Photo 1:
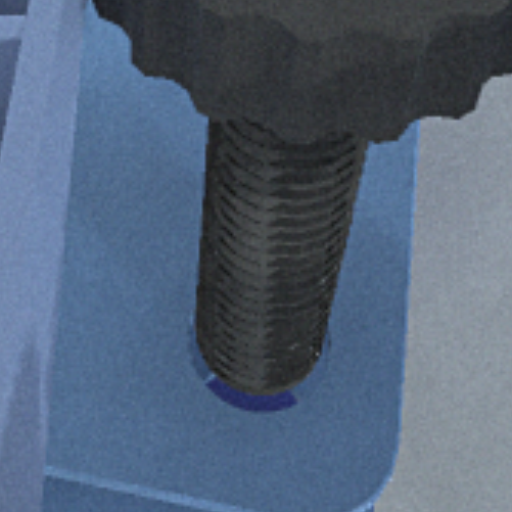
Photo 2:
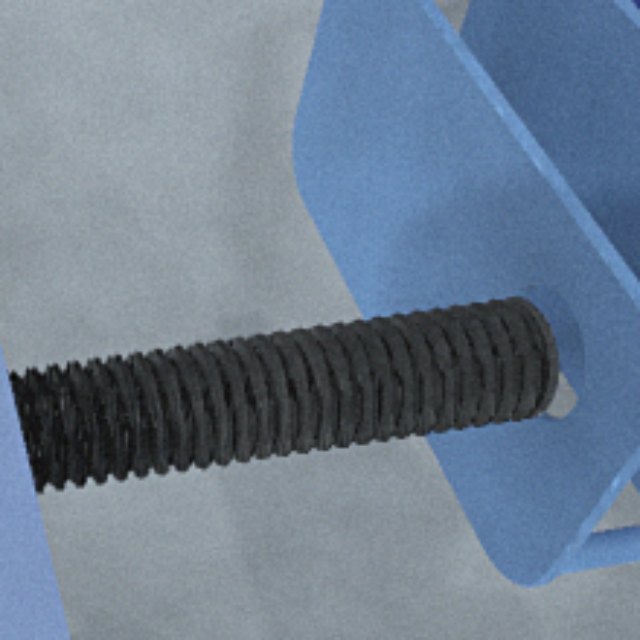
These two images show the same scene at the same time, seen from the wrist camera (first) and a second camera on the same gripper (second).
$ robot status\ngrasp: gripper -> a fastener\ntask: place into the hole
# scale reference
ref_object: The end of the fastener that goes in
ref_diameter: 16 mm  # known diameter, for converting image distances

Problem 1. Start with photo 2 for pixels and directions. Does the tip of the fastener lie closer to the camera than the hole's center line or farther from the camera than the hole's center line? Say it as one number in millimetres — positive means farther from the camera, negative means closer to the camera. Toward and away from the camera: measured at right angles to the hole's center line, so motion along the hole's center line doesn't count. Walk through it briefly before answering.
Photo 2: tip at (524, 357), hole at (541, 352)
Photo 1: tip at (259, 332), hole at (259, 339)
Let g be the gap along the axis, d the offset away from photo 2's camera, and s the offset downward in photo 2
s ≈ 0.3 mm
In photo 2 it looks 2.0 mm out along the axis: 0.85 g + 0.52 d = 2.0
In photo 1 it looks -0.1 mm across the axis (right is positive): -0.79 d - 0.61 s = -0.1
Solving: g = 2.4 mm, d = -0.1 mm
Final answer: -0.1

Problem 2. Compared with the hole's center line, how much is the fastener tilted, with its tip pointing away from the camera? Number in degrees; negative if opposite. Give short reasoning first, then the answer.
If it were straight, the fastener would be seen about 59° from end-on
It's seen about 59° from end-on
Its back end leans 59 - 59 = 0°
Final answer: 0
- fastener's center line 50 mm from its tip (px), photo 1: (293, 88)
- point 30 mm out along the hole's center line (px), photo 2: (315, 386)
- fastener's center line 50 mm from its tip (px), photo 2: (140, 415)
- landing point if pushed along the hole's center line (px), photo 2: (542, 355)
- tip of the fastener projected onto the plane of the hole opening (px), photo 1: (257, 341)
